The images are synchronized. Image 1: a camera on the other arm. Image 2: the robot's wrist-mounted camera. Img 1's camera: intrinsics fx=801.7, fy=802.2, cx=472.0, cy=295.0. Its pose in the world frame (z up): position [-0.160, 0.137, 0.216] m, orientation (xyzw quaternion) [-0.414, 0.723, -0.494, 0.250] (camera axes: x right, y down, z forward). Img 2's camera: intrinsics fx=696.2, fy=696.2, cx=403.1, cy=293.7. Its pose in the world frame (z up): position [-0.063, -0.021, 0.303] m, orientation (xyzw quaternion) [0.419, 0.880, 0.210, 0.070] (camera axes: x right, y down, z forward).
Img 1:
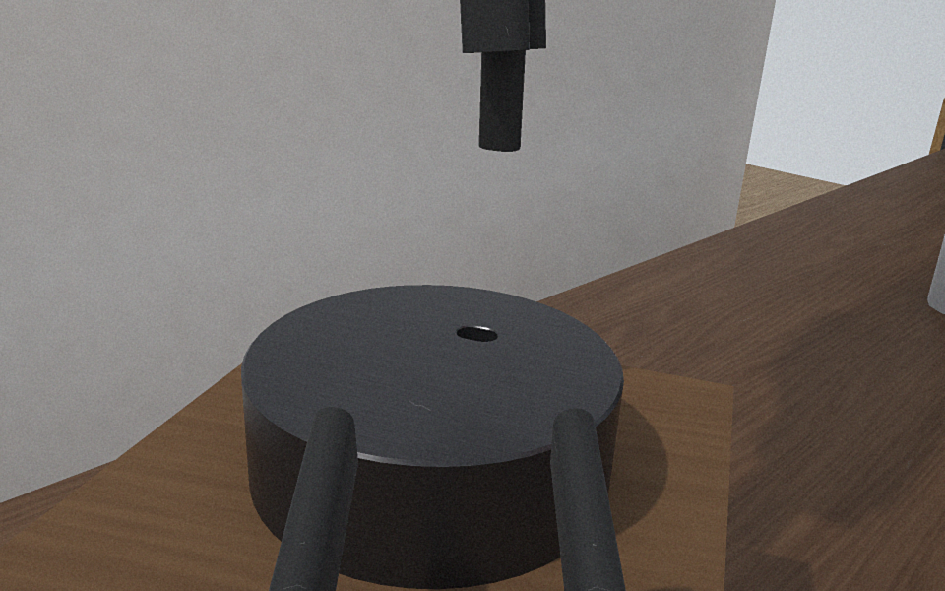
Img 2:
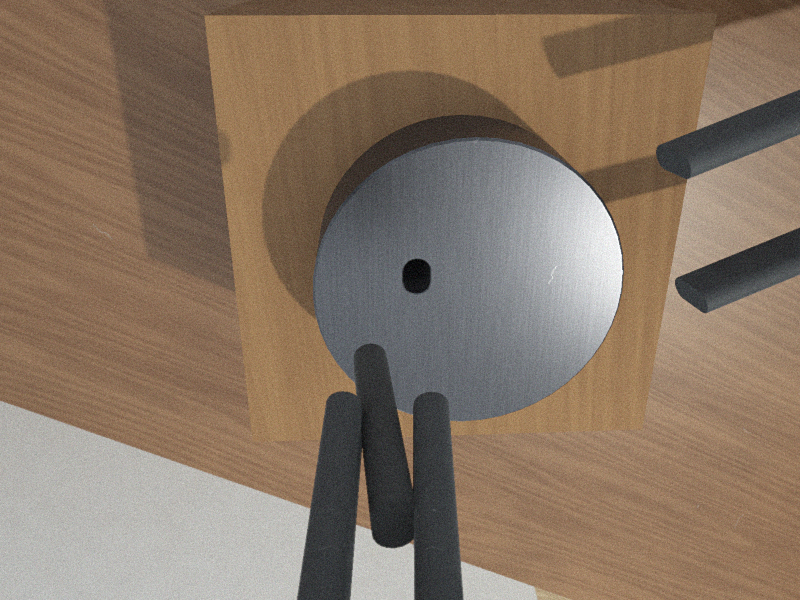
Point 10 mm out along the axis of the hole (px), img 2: x=419, y=292
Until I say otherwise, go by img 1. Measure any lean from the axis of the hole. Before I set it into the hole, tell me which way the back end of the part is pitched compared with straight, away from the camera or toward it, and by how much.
Toward the camera by 4°
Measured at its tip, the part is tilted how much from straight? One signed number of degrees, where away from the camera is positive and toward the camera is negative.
+4°
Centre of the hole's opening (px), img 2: x=416, y=276
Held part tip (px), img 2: x=370, y=363
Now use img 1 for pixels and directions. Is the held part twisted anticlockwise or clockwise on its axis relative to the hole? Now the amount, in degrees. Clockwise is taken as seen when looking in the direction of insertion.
0°
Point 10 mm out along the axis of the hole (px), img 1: x=479, y=295
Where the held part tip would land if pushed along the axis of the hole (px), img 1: x=489, y=312
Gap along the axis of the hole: 43.4 mm
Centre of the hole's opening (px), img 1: x=477, y=333
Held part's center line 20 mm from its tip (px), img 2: x=378, y=418
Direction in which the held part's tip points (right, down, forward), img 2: [-0.12, -0.43, 0.90]
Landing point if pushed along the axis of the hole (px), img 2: x=368, y=280
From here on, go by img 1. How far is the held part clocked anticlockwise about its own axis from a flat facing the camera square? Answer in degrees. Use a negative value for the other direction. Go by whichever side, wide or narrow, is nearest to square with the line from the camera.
-16
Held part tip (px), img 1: x=499, y=146
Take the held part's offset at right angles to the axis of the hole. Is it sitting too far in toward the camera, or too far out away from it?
Too far out away from it
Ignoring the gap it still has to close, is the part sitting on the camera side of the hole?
No
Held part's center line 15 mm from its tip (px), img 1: x=502, y=83
